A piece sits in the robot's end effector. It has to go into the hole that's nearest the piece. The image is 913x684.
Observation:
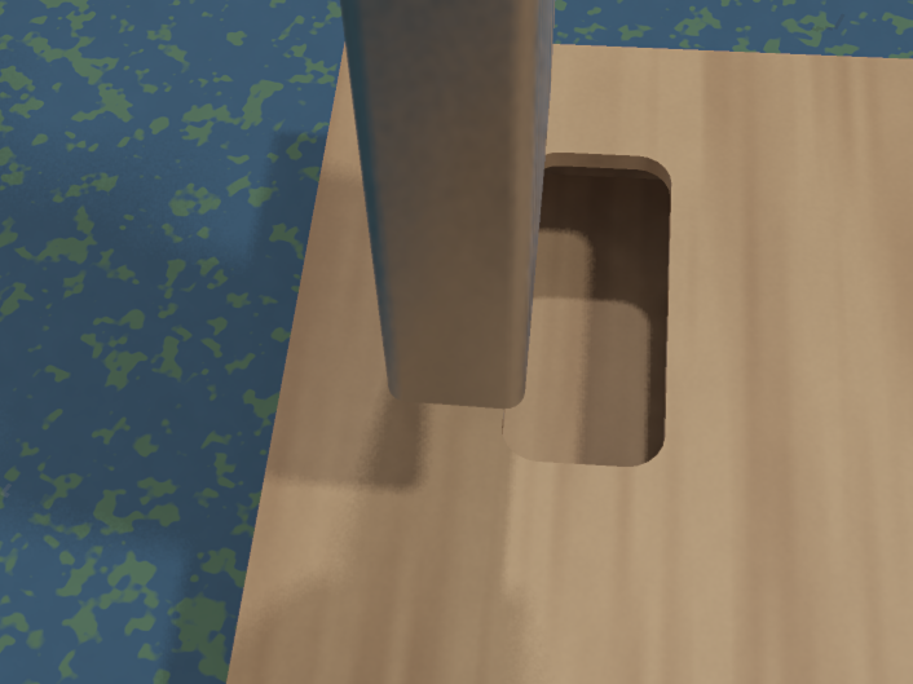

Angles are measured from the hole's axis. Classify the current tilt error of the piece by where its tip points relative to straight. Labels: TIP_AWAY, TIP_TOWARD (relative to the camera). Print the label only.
TIP_AWAY
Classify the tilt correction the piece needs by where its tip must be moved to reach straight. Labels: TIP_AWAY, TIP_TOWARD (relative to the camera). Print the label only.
TIP_TOWARD
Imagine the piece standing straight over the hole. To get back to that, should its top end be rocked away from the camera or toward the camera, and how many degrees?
Away from the camera, 5 degrees.
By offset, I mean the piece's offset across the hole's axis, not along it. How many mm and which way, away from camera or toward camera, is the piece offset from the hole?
10.5 mm toward the camera.
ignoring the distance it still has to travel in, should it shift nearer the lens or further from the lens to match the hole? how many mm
further from the lens, 10.5 mm
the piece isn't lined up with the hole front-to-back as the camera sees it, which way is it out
forward, toward the camera
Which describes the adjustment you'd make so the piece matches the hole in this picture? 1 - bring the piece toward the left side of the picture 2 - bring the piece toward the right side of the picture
2
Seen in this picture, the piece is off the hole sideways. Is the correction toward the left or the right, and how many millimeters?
Toward the right, 13.7 mm
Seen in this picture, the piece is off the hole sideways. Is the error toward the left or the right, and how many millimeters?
Toward the left, 13.7 mm
